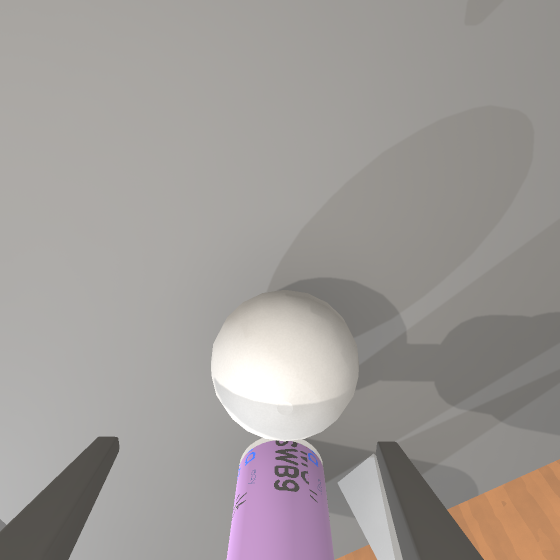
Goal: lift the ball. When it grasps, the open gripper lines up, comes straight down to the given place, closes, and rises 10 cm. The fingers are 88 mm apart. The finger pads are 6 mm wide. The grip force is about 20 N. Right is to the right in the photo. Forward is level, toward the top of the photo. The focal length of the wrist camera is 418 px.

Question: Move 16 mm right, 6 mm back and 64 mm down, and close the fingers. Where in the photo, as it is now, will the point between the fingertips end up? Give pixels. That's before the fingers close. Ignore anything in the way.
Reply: (291, 363)

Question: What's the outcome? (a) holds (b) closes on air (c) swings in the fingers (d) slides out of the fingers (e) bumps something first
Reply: a
